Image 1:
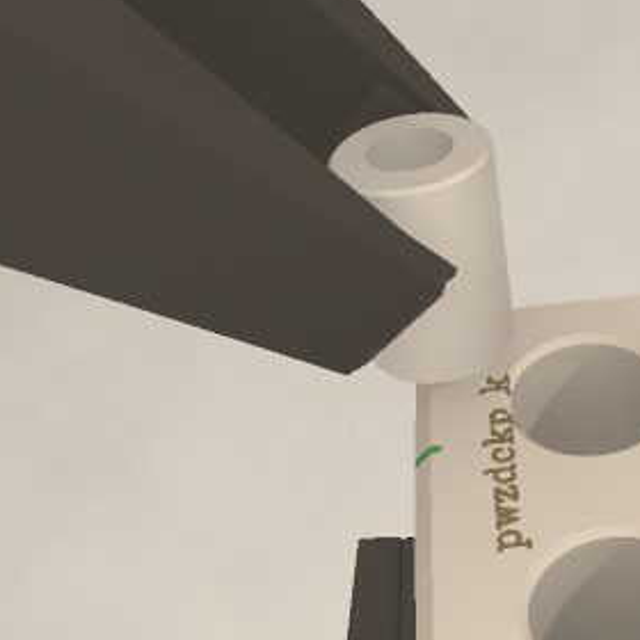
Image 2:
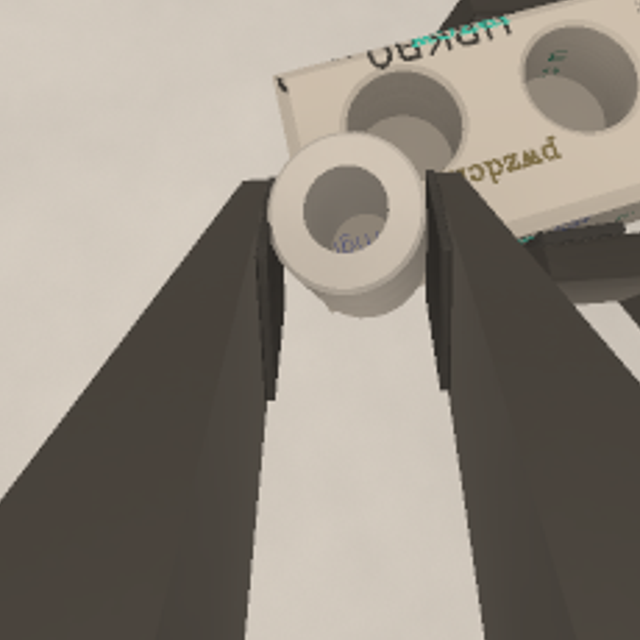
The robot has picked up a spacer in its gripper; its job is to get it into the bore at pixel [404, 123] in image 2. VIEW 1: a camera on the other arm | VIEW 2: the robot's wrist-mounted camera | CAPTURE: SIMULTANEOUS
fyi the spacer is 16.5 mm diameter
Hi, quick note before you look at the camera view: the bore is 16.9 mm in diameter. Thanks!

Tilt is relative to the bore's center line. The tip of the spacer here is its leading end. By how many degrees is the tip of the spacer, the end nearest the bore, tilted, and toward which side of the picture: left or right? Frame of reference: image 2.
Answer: 3° to the right
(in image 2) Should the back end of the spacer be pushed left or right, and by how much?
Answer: Right, 3°
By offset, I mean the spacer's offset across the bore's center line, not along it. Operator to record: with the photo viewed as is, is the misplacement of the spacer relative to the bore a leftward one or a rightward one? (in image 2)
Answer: Leftward
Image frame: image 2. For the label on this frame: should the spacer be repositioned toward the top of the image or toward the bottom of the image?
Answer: Top
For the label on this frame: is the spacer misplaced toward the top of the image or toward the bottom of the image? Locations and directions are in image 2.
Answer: Bottom
